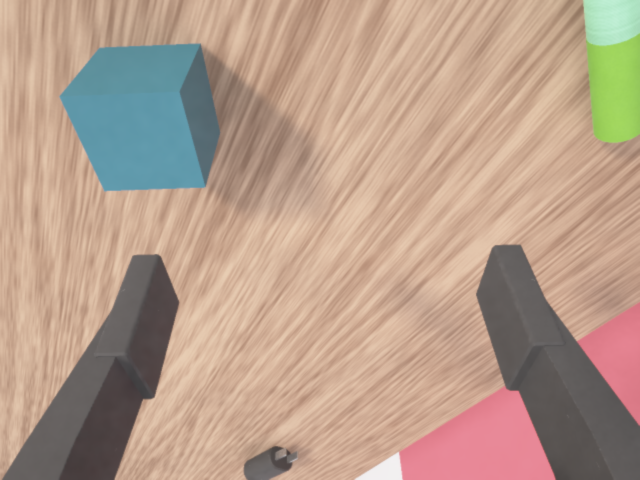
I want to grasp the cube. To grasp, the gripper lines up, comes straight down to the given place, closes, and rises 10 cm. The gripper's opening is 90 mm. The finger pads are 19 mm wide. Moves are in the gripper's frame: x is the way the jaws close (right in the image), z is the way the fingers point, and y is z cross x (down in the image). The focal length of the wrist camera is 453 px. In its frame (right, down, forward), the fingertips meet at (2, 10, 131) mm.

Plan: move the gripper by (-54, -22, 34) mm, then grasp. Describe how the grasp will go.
The fingers miss it, and close on air.

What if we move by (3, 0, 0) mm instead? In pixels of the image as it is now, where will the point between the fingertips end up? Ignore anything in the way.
(337, 275)

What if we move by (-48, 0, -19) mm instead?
(143, 335)

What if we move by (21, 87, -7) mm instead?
(381, 425)

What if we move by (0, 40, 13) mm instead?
(327, 319)

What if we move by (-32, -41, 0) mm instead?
(183, 161)

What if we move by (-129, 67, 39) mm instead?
(45, 313)
